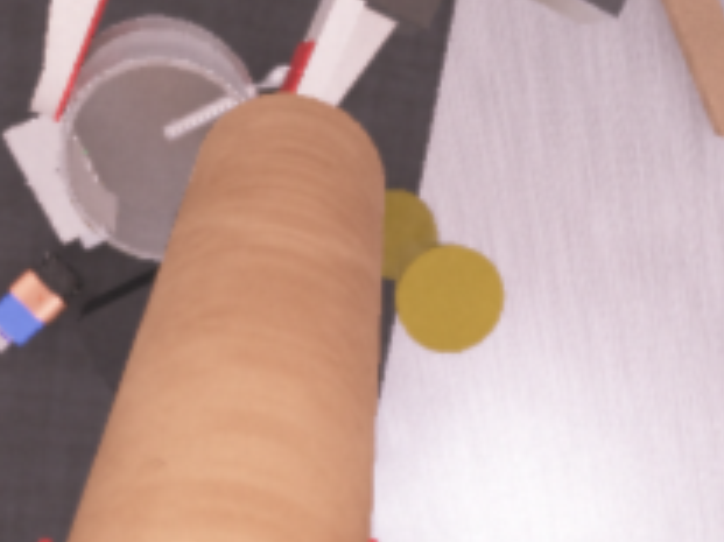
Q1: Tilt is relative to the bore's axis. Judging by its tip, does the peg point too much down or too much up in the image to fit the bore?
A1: up
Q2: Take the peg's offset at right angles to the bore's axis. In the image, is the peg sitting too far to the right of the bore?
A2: Yes
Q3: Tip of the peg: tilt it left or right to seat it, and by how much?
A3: Left by 10°
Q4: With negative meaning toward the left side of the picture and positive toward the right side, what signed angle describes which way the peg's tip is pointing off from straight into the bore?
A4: +10°
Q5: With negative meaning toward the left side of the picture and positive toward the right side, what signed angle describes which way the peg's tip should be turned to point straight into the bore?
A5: -10°
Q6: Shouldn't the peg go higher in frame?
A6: Yes
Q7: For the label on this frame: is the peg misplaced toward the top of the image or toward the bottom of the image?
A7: Bottom
